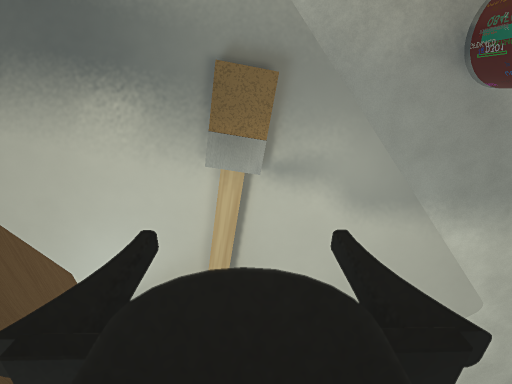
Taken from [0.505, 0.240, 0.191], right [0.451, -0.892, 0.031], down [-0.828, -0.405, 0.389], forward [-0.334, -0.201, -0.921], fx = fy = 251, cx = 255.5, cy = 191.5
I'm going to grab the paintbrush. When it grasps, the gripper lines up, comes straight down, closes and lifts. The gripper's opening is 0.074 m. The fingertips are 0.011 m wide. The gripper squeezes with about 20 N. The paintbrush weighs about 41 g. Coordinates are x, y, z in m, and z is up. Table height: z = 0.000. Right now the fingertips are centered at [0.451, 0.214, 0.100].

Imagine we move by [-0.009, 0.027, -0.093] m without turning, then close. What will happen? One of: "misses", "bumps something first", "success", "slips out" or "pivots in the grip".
bumps something first

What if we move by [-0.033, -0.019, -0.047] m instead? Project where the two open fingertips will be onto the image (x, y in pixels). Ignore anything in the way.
[193, 249] and [306, 248]

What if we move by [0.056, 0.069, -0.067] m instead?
[106, 41] and [245, 44]

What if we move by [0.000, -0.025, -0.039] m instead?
[221, 218] and [346, 218]

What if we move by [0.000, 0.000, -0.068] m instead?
[191, 183] and [300, 183]

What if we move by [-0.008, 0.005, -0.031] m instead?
[163, 216] and [299, 215]

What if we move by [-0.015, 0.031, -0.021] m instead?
[101, 216] and [251, 216]

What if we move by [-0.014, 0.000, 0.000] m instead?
[147, 265] and [313, 264]

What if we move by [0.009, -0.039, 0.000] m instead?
[249, 256] and [414, 255]
